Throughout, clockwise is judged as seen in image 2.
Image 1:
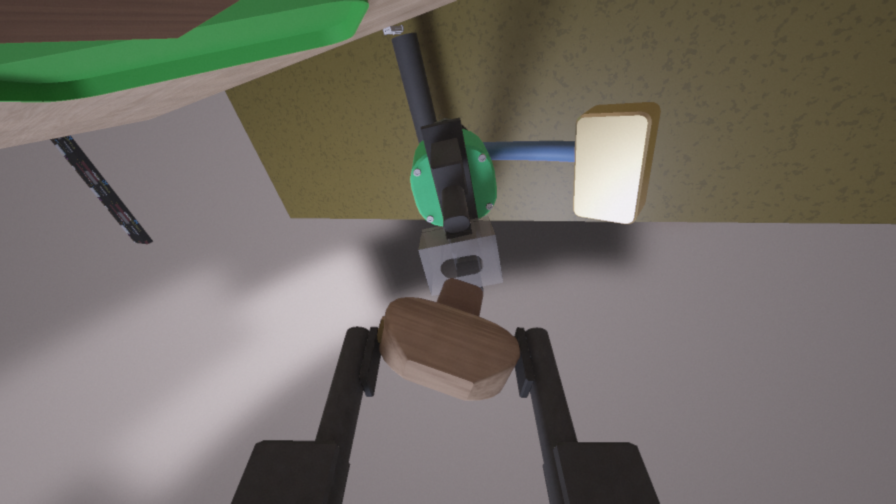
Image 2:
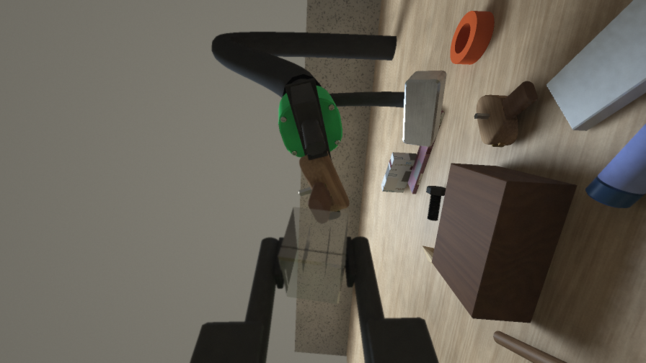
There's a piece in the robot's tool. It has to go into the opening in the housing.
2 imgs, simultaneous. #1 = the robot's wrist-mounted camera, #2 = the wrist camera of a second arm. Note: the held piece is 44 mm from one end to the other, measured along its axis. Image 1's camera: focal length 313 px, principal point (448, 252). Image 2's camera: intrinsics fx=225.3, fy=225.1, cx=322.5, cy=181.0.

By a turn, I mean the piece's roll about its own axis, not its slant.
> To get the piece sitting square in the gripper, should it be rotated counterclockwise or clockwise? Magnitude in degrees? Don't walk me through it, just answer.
clockwise, 14°
